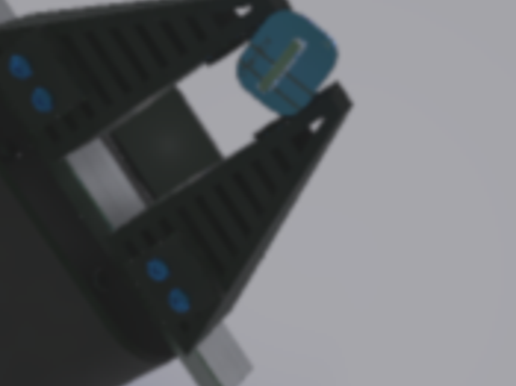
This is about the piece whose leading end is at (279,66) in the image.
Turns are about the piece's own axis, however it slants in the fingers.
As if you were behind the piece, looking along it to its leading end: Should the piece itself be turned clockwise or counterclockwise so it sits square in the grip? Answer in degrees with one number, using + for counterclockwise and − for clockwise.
+19
